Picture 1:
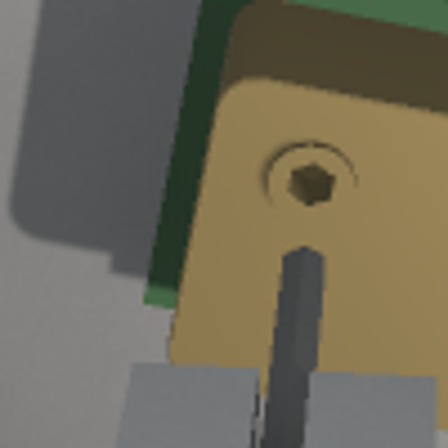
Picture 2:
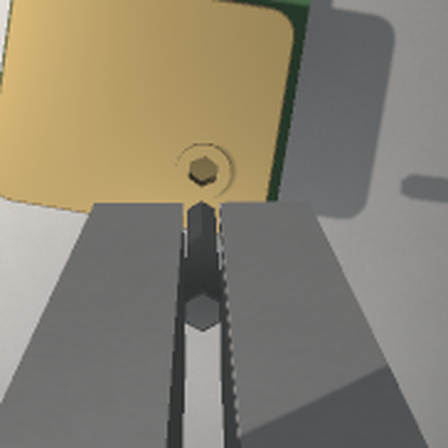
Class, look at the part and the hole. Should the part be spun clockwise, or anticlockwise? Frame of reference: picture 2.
clockwise
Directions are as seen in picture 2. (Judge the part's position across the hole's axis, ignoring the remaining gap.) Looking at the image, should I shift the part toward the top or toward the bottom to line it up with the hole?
Shift it toward the top of the image.
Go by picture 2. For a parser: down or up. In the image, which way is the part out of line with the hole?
down
